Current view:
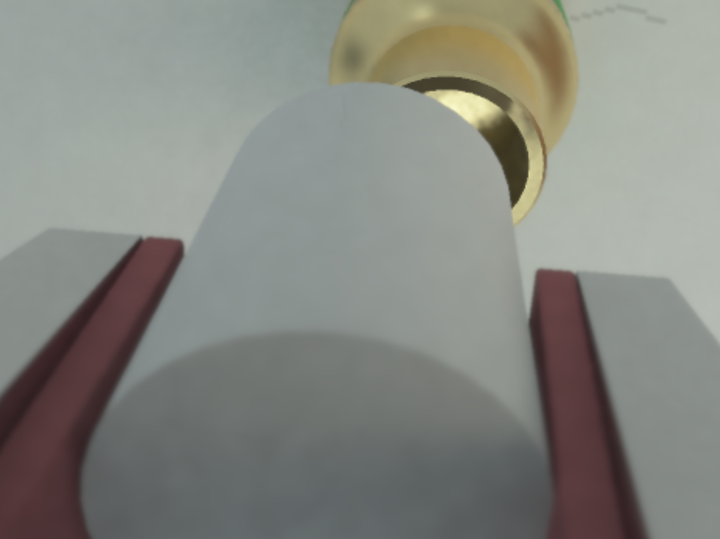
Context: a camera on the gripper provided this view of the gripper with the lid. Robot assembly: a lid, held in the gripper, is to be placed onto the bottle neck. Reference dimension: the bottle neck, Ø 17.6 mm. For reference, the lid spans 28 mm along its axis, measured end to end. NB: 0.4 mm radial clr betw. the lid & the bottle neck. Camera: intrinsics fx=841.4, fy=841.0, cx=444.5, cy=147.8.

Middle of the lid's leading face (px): (368, 212)
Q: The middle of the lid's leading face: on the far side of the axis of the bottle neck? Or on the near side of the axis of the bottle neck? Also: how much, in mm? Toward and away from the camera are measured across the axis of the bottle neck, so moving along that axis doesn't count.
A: 0.5 mm to the near side
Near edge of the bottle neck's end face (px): (462, 73)
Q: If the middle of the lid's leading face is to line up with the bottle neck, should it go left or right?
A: Right
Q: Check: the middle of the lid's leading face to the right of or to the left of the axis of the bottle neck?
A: Left
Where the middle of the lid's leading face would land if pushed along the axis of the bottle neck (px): (383, 151)
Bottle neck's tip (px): (447, 166)
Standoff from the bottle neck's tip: 10.7 mm
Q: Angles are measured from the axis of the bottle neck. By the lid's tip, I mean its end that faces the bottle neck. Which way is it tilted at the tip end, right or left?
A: left
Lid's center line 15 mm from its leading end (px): (348, 339)
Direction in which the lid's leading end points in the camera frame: [0.00, -0.43, 0.90]
